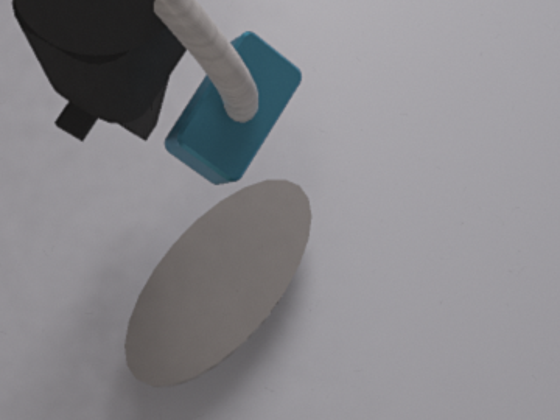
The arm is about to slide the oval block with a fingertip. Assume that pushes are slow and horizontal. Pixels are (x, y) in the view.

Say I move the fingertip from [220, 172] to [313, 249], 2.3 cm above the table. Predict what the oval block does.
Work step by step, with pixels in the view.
In the view, it goes mostly right.
The center of mass is at [219, 284].
The push's line passes above the center of mass.
Pushing right, above the center of mass, turns it clockwise.
Answer: It slides, and turns clockwise by about 40° (seen from above).
